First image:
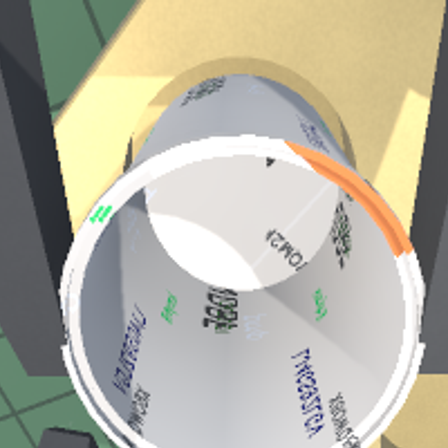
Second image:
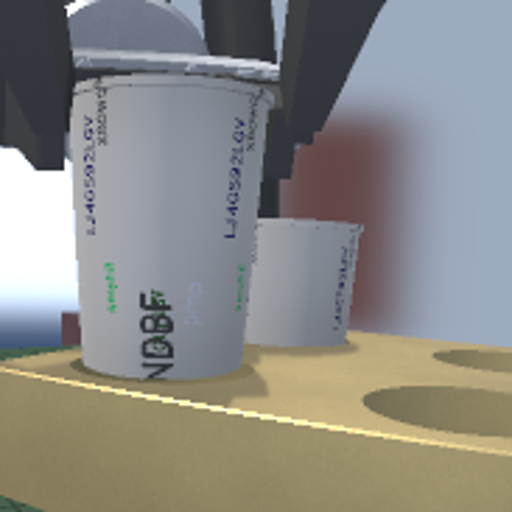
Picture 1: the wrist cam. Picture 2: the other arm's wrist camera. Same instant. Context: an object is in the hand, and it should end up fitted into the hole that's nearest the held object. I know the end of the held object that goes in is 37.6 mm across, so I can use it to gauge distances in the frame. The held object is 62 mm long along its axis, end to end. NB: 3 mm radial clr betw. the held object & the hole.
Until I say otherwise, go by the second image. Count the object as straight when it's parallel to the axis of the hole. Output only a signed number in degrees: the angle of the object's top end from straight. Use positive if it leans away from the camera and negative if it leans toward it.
-2

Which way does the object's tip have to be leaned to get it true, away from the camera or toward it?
Toward

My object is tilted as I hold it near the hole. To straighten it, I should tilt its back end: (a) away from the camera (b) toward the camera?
a

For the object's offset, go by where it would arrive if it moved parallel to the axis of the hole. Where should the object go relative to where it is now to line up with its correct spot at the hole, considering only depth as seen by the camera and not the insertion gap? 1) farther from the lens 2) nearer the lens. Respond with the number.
2

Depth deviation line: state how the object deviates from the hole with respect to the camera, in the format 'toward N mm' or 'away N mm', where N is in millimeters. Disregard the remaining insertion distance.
away 0.8 mm

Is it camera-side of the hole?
No.
